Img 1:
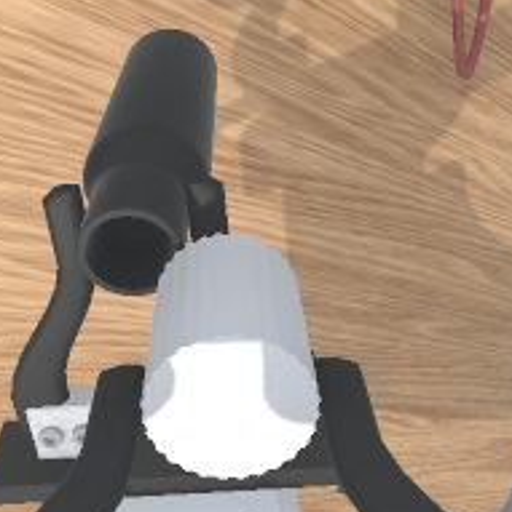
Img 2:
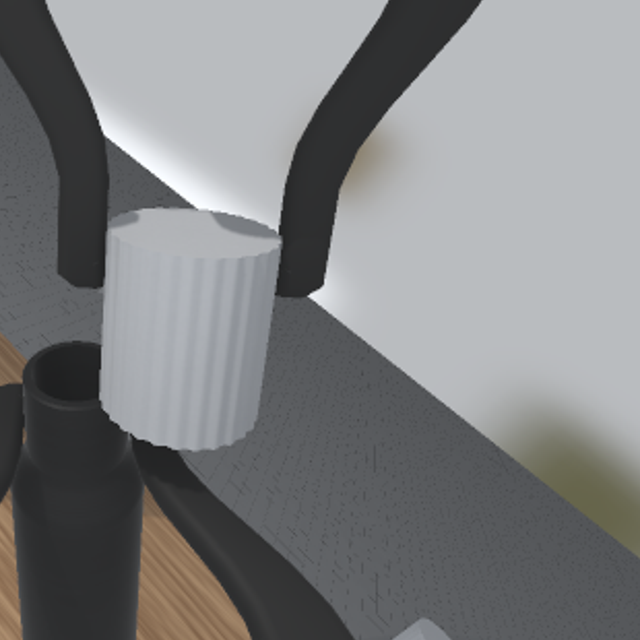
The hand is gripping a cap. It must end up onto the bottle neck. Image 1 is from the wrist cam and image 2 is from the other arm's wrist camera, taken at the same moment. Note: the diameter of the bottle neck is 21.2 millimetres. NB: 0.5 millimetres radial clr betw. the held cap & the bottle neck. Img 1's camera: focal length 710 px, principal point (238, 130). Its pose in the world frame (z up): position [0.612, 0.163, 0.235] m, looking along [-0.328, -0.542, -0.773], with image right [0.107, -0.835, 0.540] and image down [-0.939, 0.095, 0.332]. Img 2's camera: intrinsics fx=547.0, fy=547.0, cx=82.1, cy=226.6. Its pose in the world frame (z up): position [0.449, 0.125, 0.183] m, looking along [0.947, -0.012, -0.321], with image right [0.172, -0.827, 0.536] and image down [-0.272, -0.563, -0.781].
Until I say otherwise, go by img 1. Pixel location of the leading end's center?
(227, 295)
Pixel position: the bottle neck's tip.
(130, 254)
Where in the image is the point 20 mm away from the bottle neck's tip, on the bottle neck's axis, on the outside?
(114, 326)
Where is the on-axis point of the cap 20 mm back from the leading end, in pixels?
(229, 361)
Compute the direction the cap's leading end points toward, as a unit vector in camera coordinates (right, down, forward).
[-0.03, -0.34, 0.94]
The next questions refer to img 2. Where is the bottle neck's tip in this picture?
(76, 371)
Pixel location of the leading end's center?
(176, 398)
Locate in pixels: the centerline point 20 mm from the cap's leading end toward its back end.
(186, 295)
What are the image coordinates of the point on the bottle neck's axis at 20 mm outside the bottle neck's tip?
(75, 281)
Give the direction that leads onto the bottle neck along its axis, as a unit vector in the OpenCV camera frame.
[0.01, 0.92, 0.39]
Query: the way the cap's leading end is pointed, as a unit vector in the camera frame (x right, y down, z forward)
[-0.03, 0.96, 0.29]
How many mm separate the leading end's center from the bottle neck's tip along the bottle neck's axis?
2 mm
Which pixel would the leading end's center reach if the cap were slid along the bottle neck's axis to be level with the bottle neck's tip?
(176, 405)
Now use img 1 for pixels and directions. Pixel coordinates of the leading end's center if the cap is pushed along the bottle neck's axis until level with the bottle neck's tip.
(227, 290)
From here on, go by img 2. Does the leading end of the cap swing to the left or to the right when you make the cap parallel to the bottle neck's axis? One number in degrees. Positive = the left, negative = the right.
-1
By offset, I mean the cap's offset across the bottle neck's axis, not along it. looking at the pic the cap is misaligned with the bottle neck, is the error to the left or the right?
to the right
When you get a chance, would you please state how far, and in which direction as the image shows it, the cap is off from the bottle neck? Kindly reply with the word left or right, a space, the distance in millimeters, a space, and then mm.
right 19 mm
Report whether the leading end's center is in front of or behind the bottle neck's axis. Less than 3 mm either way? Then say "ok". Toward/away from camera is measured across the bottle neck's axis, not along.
in front
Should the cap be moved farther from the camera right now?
Yes
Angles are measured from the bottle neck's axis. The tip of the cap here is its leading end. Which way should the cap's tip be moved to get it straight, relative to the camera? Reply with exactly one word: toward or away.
away
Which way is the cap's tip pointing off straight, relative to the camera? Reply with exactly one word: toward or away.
toward
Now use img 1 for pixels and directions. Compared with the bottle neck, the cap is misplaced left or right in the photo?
Right
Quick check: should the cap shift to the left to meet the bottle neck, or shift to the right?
It should shift to the left.
